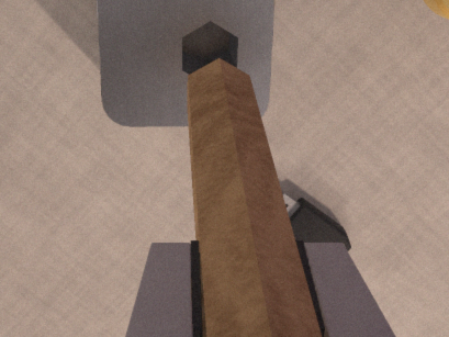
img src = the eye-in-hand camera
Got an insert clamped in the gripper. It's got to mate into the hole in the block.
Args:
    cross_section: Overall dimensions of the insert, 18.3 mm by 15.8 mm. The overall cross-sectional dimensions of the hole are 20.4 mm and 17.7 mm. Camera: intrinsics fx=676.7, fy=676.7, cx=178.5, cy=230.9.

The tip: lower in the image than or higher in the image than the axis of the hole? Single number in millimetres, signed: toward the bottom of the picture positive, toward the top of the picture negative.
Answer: +1.7
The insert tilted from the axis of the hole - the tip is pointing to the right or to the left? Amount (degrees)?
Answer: left, 1°
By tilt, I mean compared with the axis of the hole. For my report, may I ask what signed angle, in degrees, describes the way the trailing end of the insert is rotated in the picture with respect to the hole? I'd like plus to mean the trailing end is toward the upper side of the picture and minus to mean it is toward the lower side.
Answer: -10°
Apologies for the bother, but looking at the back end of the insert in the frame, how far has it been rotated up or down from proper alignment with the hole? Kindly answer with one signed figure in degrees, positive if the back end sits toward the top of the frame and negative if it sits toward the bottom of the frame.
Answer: -10°
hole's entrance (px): (209, 54)
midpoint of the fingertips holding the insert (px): (245, 256)
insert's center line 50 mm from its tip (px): (234, 192)
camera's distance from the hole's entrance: 22.2 cm
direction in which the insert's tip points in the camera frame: [-0.02, -0.57, 0.82]
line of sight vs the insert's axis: 23°
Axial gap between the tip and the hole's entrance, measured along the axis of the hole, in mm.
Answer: Can't tell exactly when looking along the axis: roughly 42 to 65 mm. A side view would help.
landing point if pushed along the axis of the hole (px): (209, 59)
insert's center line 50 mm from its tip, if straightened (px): (232, 151)
